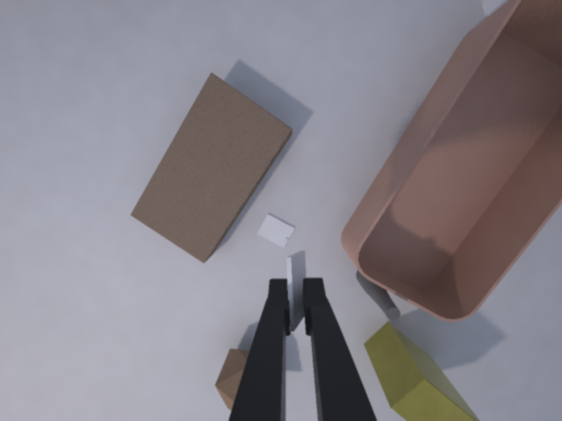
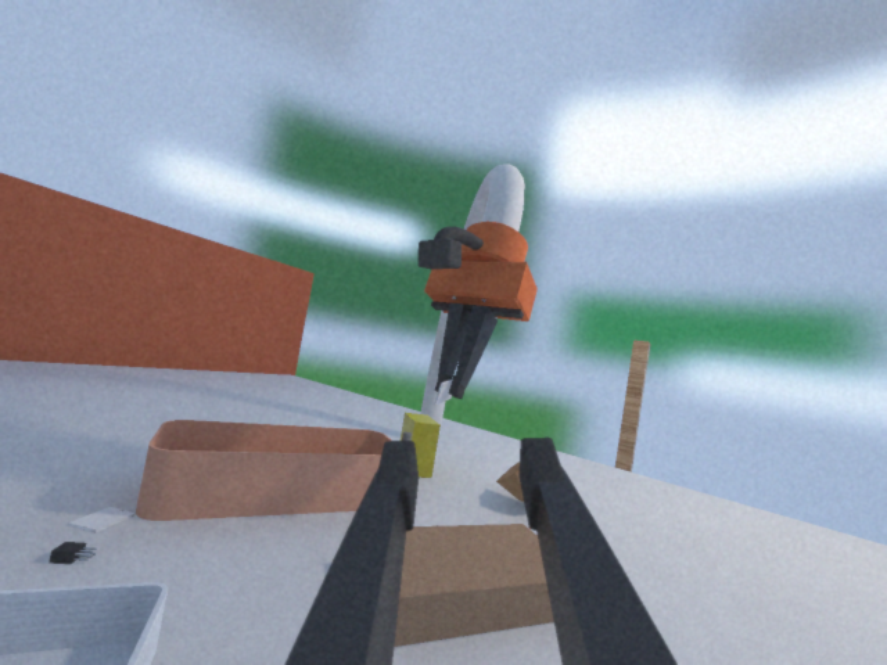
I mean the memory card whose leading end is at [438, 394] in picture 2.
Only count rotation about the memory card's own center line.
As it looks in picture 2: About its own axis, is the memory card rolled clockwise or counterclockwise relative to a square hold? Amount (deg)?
17° clockwise
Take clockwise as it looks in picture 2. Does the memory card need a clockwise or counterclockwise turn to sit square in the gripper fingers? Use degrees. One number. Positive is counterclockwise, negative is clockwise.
17
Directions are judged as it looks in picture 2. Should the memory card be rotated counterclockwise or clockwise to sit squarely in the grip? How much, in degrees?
17° counterclockwise
